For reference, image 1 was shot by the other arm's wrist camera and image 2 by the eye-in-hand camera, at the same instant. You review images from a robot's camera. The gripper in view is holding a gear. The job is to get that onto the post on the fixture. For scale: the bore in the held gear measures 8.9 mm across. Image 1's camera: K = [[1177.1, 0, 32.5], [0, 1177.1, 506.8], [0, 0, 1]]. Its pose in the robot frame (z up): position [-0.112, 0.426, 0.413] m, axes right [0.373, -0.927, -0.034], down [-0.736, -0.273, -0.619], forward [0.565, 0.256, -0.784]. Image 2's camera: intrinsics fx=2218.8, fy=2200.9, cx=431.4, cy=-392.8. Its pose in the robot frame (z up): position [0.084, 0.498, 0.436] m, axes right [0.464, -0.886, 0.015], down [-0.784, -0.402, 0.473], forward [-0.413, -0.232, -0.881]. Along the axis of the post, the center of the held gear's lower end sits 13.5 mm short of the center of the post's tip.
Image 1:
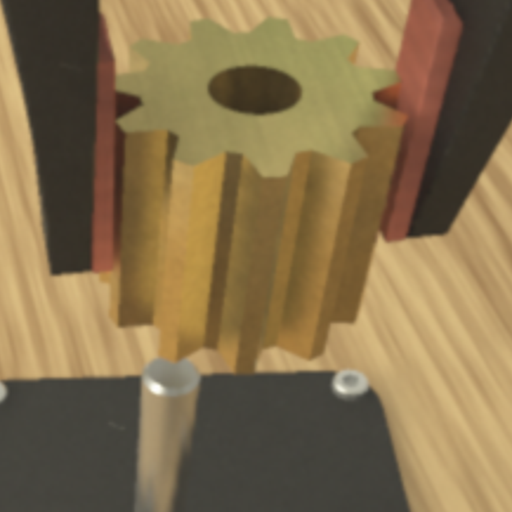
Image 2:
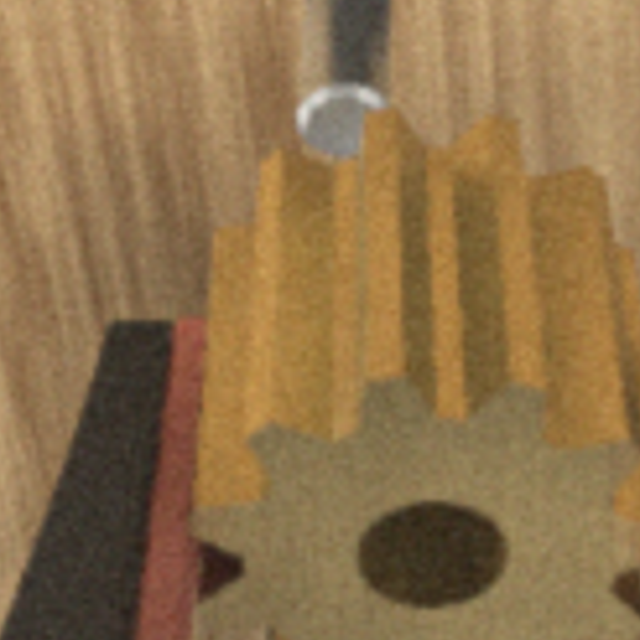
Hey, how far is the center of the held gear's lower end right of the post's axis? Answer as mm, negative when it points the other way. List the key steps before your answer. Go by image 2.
Leading end at (421, 272), post at (344, 127)
Gap along the axis ≈ 13.5 mm
Pushed straight on, it lands at (419, 135)
Its miss has a component of 74.9 px right
Scale that way ≈ 13.78 px/mm
Offset = 74.9 / 13.78 = 5.4 mm
Answer: 5.4

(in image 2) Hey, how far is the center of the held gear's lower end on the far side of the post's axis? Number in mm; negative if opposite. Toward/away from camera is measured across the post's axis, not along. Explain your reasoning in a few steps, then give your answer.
Image 2: leading end at (421, 272), post at (344, 127)
Image 1: leading end at (229, 284), post at (171, 371)
Let g be the gap along the axis, d the offset away from image 2's camera, and s the offset to the right in image 2
s ≈ 5.4 mm
In image 2 it looks 9.5 mm out along the axis: 0.66 g + 0.75 d - 0.02 s = 9.5
In image 1 it looks 9.8 mm out along the axis: 0.71 g - 0.69 d + 0.15 s = 9.8
Solving: g = 13.5 mm, d = 0.9 mm
Answer: 0.9

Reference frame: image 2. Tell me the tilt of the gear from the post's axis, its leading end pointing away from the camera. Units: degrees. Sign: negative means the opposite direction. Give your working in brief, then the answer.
Leading end at (421, 272)
20 mm back along its center line: (430, 510)
If it were straight, that would be at (425, 519)
The difference has a component of 8.7 px closer to the camera
At about 11.47 px/mm, that's 8.7 / 11.47 = 0.8 mm
Its tail end leans asin(0.8 / 20) = 2° that way, so its leading end points farther from the camera
Answer: 2

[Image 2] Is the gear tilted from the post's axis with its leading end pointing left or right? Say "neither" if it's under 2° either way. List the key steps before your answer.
Leading end at (421, 272)
20 mm back along its center line: (430, 510)
If it were straight, that would be at (425, 519)
The difference has a component of 5.2 px right
At about 16.86 px/mm, that's 5.2 / 16.86 = 0.3 mm
Its tail end leans asin(0.3 / 20) = 1° that way, so its leading end points left
Answer: neither

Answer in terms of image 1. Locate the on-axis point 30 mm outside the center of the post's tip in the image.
(189, 155)

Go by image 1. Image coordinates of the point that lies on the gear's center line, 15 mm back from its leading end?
(244, 165)

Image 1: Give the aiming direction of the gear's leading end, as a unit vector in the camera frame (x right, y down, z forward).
[0.02, 0.65, 0.76]

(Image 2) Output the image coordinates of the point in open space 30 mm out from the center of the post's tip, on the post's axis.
(335, 461)

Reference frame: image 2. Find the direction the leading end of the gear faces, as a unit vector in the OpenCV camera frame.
[-0.03, -0.44, 0.90]

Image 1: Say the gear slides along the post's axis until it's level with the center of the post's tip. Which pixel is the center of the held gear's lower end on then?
(218, 372)

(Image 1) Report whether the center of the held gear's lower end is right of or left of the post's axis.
right
